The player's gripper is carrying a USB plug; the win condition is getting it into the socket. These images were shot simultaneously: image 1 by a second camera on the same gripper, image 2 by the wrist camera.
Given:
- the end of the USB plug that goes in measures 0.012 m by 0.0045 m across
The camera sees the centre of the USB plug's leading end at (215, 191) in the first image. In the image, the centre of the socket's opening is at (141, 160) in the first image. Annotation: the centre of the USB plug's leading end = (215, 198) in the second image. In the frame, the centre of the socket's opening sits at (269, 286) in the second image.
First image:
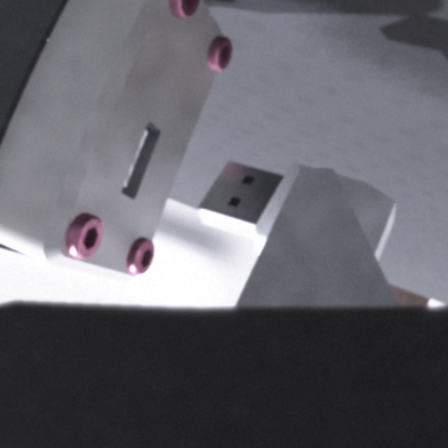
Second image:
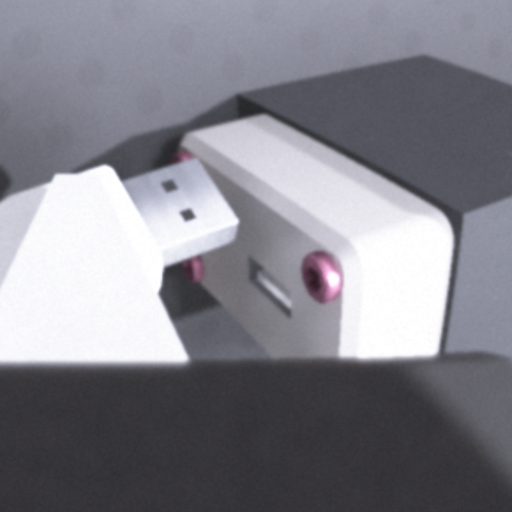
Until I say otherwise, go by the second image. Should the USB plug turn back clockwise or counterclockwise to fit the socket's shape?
counterclockwise

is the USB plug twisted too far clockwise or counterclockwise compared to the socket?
clockwise

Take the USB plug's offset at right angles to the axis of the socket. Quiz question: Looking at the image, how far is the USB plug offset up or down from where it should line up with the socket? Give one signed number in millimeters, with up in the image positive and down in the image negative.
+13.9 mm

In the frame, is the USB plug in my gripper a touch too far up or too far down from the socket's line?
up

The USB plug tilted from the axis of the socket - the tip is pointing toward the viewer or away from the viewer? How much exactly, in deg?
0.9° toward

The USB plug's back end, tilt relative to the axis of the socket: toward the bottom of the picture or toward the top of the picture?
Down

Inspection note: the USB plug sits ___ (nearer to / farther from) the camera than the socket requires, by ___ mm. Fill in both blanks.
Nearer to, 7.4 mm

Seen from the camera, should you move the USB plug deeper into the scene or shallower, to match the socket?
Deeper
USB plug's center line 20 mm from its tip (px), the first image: (318, 221)
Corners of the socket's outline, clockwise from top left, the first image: (149, 120), (161, 131), (134, 200), (120, 192)
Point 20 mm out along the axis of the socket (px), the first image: (254, 192)
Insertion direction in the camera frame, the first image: [-0.94, -0.28, 0.20]
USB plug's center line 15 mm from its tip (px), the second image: (112, 233)
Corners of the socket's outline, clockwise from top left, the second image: (248, 254), (291, 292), (291, 320), (248, 280)
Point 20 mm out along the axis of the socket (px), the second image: (143, 328)
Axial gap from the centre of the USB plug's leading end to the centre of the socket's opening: 7.3 mm
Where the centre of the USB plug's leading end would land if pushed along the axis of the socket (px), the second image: (261, 185)
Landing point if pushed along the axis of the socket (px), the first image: (181, 181)

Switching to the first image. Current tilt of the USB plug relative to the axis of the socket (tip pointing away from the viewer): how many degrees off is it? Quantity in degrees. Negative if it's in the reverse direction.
+2.6
